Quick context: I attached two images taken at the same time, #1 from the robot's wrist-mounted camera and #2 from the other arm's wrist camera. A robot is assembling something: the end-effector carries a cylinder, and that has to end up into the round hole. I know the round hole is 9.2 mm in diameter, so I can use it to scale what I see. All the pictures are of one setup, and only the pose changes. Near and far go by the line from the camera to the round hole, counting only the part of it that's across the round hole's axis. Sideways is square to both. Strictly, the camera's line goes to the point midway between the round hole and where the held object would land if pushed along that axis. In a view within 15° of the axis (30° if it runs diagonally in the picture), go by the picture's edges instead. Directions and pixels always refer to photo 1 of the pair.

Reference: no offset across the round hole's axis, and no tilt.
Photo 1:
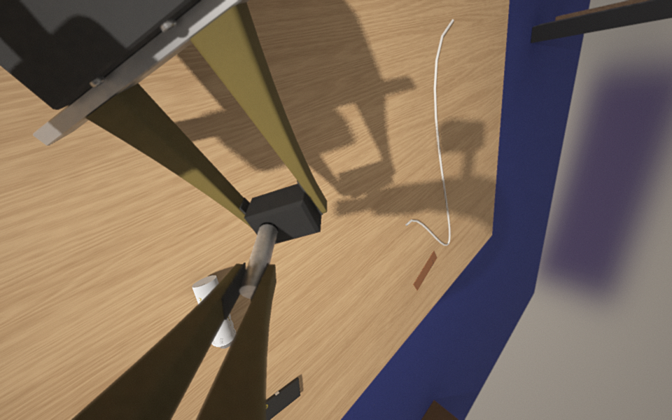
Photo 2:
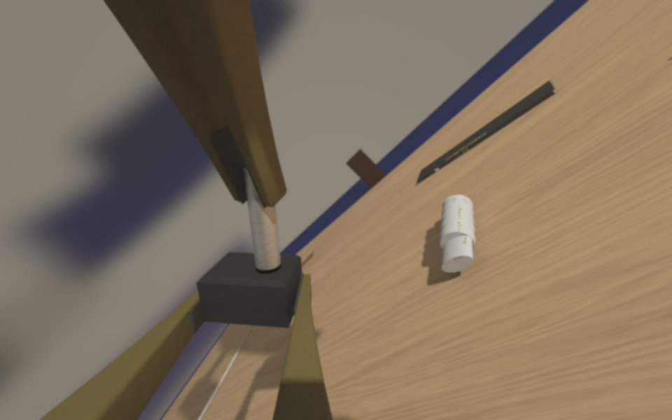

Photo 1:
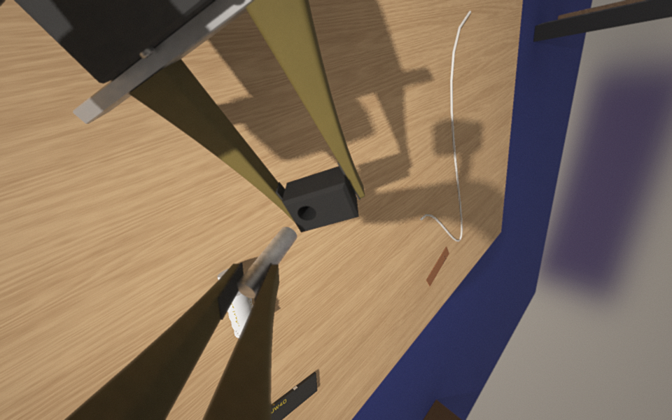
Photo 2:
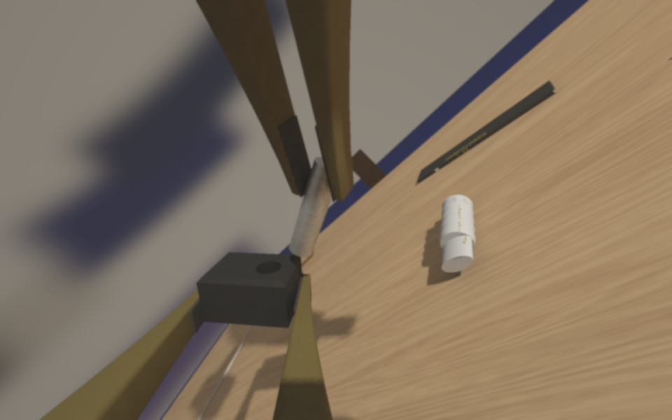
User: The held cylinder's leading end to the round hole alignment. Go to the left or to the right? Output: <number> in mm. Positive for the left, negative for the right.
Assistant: -7

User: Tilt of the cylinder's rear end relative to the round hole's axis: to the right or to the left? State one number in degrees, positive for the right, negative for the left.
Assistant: -21

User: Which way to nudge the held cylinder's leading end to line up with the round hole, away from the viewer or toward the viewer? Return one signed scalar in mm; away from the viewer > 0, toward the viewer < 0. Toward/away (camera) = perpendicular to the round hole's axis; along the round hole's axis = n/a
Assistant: -10
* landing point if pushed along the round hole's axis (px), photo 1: (290, 226)
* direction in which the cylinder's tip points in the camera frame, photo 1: [0.36, -0.58, 0.73]
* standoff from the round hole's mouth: 5 mm
